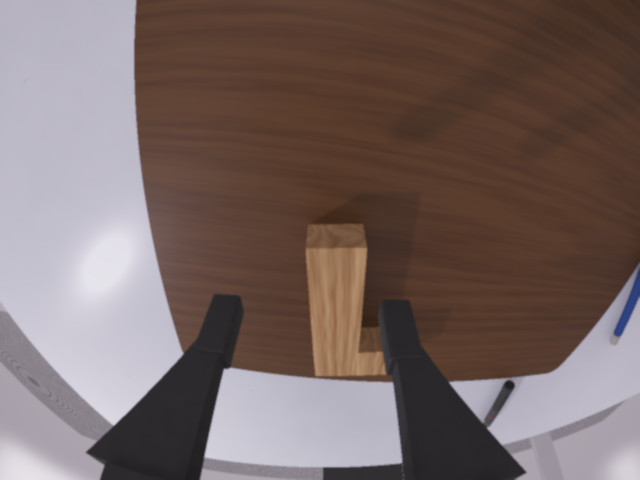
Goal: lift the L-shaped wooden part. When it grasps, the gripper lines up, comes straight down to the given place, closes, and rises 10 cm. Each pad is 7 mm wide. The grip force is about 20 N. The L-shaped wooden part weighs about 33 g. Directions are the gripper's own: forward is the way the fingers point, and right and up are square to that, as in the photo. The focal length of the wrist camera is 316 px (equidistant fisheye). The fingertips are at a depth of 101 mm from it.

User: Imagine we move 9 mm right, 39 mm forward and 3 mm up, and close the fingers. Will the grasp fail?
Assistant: No.

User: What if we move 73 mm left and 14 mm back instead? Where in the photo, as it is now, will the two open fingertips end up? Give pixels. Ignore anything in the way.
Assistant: (62, 311) and (154, 327)

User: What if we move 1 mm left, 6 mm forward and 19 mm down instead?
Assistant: (252, 327) and (368, 330)

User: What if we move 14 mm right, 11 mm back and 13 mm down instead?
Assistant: (284, 356) and (417, 356)

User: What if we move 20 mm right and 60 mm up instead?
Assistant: (296, 118) and (482, 132)

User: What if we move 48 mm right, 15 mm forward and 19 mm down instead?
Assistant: (376, 313) and (476, 310)

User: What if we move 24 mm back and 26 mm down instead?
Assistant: (242, 403) and (374, 408)

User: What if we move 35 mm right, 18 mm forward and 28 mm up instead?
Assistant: (350, 206) and (477, 212)

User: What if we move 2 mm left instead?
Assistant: (237, 304) and (372, 308)
